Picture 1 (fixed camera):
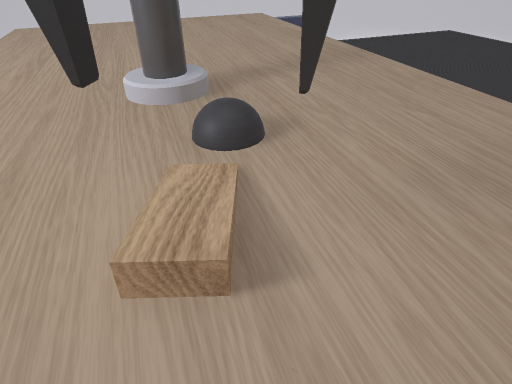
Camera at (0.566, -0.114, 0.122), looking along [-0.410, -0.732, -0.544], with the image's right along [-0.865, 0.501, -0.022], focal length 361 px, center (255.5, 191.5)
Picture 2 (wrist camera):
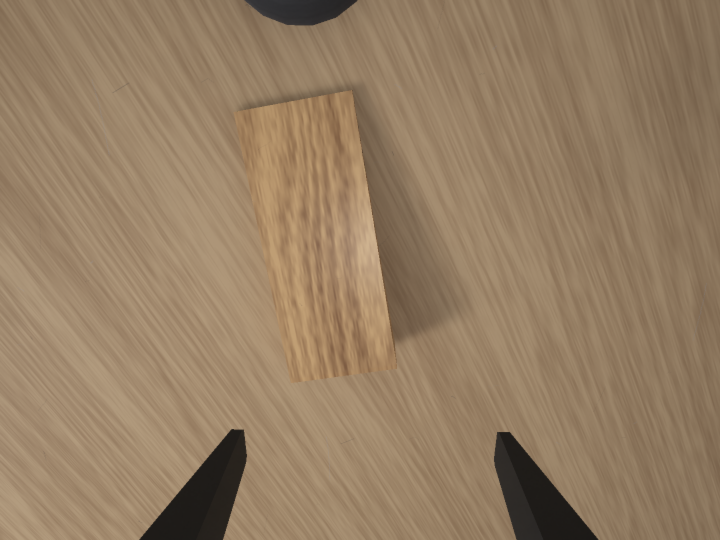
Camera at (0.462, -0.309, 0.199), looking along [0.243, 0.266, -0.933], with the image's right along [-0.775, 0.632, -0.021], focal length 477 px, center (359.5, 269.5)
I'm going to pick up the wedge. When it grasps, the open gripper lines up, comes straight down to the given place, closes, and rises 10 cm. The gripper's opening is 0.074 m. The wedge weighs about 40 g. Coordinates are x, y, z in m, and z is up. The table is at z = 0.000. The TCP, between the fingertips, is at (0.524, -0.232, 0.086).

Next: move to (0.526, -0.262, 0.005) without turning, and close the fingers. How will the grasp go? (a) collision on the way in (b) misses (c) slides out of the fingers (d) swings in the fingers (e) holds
e

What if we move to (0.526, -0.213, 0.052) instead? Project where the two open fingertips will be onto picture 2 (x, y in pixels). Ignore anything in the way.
(299, 415) and (498, 417)

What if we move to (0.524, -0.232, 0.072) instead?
(256, 412) and (484, 414)

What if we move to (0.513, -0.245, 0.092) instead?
(235, 408) and (508, 410)

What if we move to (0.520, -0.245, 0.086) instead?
(225, 409) and (482, 411)

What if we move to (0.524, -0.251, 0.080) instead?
(206, 389) and (455, 391)

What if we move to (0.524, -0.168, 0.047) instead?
(378, 476) and (560, 478)

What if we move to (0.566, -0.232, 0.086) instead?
(151, 507) and (383, 511)
